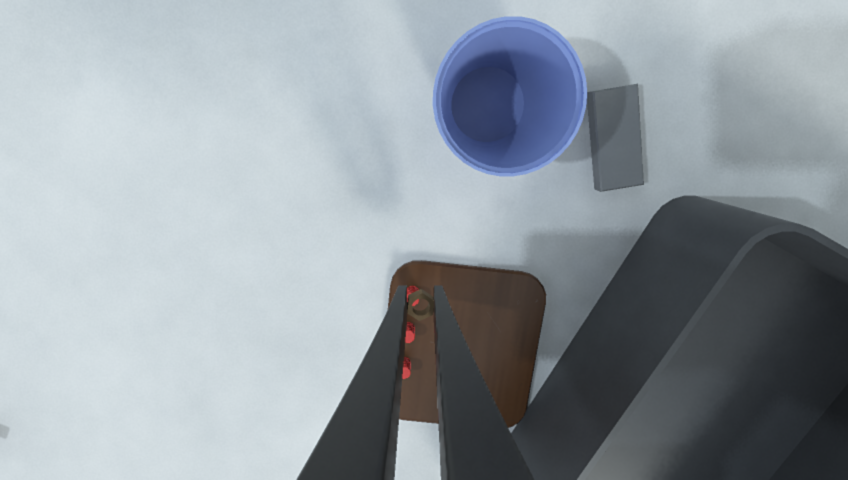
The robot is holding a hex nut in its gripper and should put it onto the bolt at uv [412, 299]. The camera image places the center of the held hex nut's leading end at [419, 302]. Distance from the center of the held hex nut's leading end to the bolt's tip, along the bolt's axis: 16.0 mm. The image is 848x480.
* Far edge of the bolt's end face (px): [411, 306]
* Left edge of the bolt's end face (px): [405, 299]
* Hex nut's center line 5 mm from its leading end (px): [420, 307]
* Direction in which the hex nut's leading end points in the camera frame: [-0.10, -0.23, 0.97]
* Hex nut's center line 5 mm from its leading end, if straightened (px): [419, 307]
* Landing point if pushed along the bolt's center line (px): [420, 288]
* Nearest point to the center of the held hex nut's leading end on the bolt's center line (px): [411, 314]
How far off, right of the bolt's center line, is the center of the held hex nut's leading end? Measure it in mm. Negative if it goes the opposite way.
3
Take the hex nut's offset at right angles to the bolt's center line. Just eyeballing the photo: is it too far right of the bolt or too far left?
It's too far right.
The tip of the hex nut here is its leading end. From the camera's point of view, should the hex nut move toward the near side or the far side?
Toward the far side.
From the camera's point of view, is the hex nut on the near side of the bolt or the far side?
The near side.
